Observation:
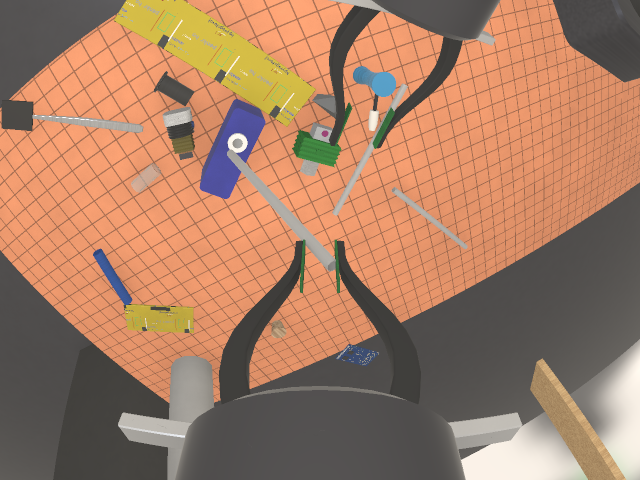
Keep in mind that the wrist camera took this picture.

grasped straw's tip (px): (230, 153)
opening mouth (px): (237, 143)
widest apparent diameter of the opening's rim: 10 px
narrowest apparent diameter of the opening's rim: 10 px
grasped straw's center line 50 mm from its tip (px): (251, 176)
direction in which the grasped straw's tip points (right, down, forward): [-0.51, -0.55, 0.67]

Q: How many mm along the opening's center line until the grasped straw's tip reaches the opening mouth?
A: Unclear from this far: roughly 0 to 32 mm. A closer look would help.
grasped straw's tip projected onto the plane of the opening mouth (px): (230, 151)

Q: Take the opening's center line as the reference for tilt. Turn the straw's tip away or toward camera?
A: away

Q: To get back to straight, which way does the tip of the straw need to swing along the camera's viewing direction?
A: Away from the camera

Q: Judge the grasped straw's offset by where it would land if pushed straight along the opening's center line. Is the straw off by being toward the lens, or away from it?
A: Away from the lens, 7 mm.

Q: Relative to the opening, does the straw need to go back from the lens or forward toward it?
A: Forward toward the lens, 7 mm.

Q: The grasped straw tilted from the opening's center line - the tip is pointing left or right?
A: left

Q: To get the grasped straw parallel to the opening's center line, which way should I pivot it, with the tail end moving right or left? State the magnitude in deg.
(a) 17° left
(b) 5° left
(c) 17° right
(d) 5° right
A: a
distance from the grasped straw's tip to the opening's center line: 9 mm
